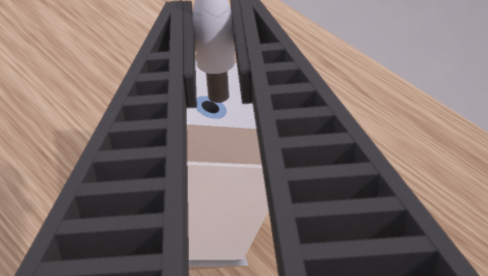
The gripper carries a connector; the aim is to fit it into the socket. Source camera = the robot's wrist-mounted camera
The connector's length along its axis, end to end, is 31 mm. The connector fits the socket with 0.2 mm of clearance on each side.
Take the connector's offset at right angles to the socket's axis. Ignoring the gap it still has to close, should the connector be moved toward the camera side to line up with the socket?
No
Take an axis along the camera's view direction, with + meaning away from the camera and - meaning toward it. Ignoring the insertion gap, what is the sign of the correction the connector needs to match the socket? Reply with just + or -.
+
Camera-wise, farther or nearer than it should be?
Nearer
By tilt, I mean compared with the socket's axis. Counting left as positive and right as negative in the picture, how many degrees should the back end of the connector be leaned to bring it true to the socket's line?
-21°
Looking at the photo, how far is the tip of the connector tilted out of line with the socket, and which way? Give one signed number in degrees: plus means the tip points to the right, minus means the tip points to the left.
21°
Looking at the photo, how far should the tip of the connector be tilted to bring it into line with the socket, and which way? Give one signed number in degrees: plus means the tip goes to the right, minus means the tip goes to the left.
-21°
